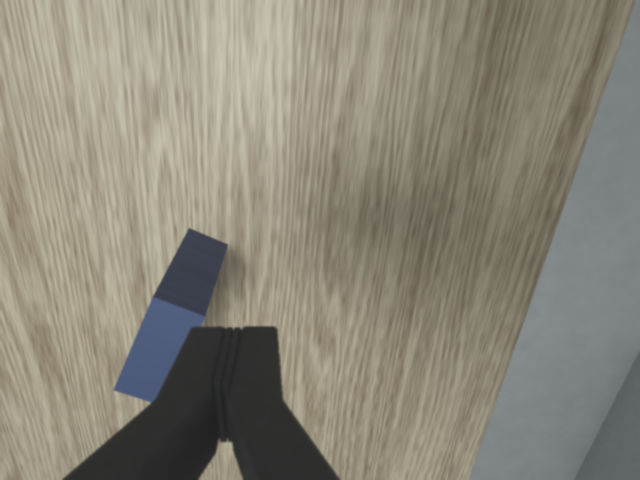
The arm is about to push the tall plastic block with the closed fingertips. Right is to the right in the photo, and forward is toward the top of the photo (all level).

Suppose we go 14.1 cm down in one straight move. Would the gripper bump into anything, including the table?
No
